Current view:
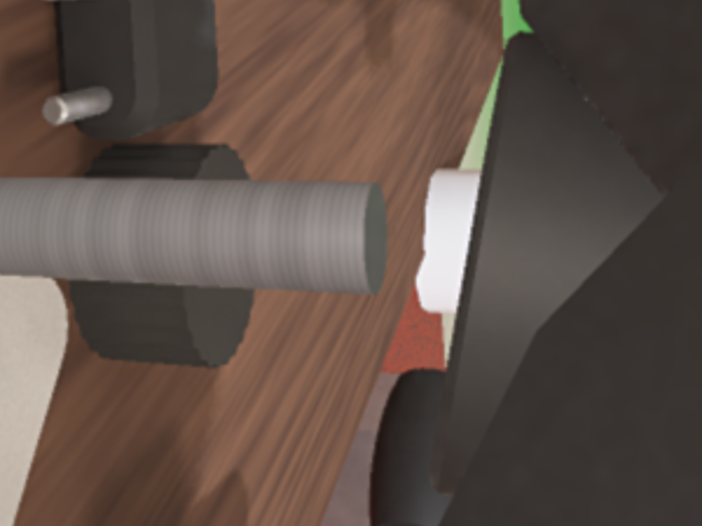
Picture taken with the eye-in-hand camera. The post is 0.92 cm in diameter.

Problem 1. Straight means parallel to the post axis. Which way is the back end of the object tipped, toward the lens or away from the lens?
Away from the lens

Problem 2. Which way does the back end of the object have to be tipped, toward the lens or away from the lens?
Toward the lens

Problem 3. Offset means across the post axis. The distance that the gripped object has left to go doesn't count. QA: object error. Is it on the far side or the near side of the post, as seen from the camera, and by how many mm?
Far side, 3.6 mm

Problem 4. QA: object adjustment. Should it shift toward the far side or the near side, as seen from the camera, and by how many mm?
Near side, 3.6 mm

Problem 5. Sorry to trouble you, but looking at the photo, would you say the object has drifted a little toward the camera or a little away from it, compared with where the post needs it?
away

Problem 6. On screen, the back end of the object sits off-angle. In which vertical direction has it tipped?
Down

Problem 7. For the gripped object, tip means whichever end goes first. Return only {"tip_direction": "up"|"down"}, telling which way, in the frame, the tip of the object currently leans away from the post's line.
{"tip_direction": "up"}

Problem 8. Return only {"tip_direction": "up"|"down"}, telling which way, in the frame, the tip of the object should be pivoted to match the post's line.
{"tip_direction": "down"}

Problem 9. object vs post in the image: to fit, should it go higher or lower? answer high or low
high

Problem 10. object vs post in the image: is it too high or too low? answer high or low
low

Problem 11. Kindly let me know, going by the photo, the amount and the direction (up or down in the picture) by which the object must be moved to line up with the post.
Up, 1.1 mm
